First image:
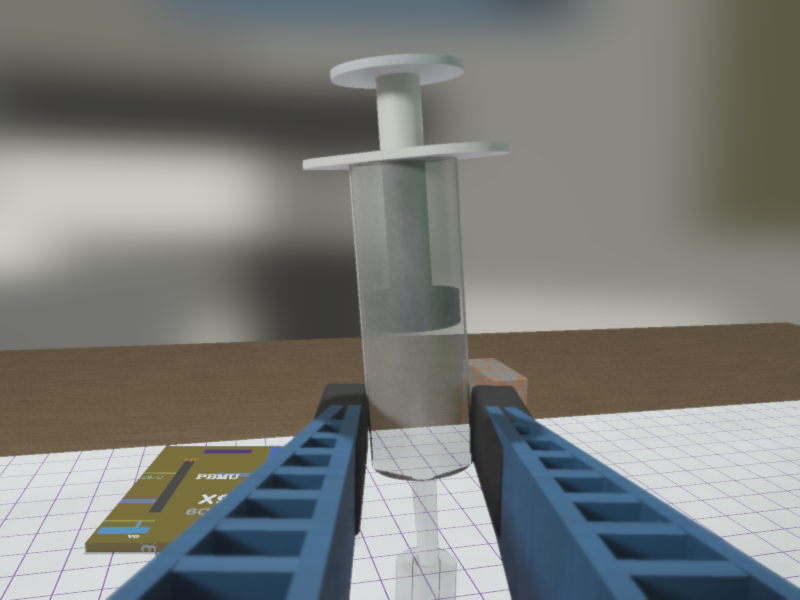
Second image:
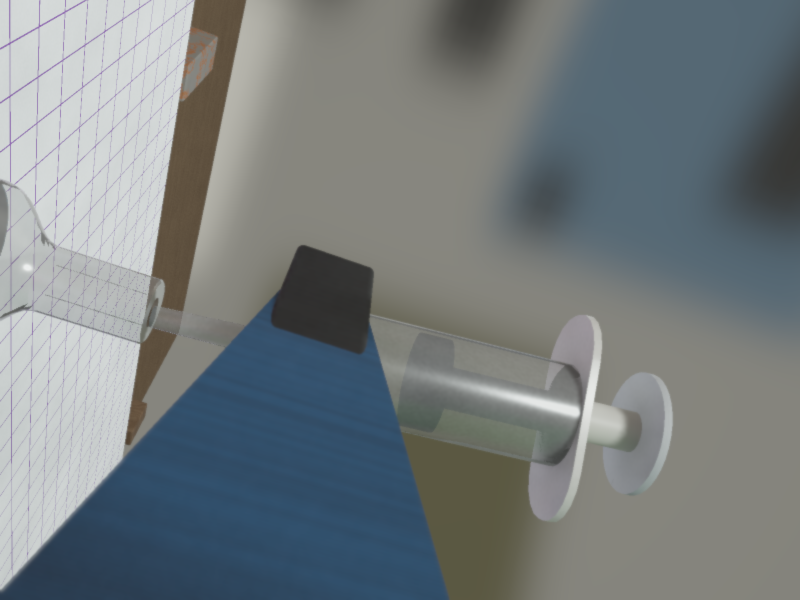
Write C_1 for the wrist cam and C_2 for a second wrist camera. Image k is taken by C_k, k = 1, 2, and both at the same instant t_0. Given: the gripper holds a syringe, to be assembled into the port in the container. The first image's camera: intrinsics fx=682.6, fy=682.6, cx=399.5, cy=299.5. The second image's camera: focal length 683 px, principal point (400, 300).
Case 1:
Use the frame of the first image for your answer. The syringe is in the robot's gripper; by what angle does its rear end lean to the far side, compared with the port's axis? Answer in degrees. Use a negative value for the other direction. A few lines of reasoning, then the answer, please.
Leading end at (428, 560)
50 mm back along its center line: (413, 315)
If it were straight, that would be at (434, 314)
The difference has a component of 0.2 px to the near side
At about 0.9 px/mm, that's 0.2 / 0.9 = 0.2 mm
Its rear end leans asin(0.2 / 50) = 0° that way
Answer: 0

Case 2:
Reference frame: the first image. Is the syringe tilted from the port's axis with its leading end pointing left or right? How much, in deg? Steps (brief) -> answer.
Leading end at (428, 560)
50 mm back along its center line: (413, 315)
If it were straight, that would be at (434, 314)
The difference has a component of 21.8 px left
At about 5.28 px/mm, that's 21.8 / 5.28 = 4.1 mm
Its rear end leans asin(4.1 / 50) = 5° that way, so its leading end points right
Answer: right, 5°
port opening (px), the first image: (426, 560)
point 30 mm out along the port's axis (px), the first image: (429, 416)
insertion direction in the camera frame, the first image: [-0.02, 0.99, 0.15]
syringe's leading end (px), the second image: (152, 316)
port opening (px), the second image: (152, 312)
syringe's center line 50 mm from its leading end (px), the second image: (417, 380)
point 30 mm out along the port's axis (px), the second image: (310, 362)
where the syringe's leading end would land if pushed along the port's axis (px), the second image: (151, 316)
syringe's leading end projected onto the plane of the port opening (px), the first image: (428, 562)

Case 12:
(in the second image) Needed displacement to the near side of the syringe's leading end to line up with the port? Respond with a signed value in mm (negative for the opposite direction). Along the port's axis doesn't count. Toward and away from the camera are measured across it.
-0.3
